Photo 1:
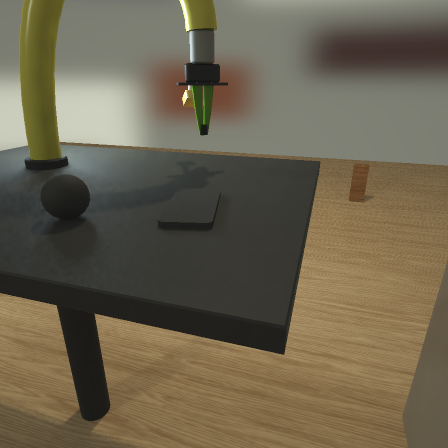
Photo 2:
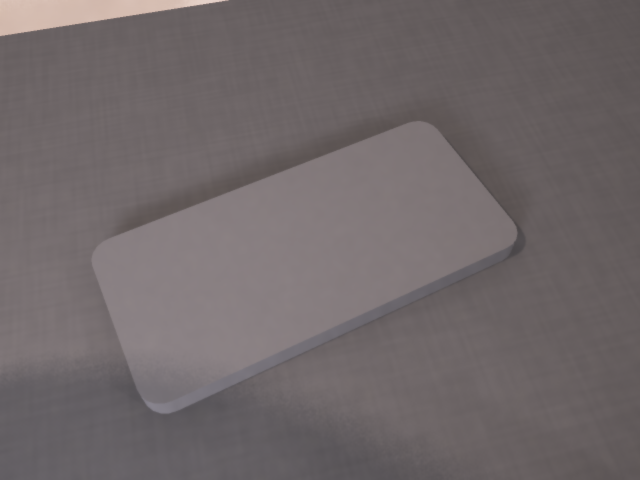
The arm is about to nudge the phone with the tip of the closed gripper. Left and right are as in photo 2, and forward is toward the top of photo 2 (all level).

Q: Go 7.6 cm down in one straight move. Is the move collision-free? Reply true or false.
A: false
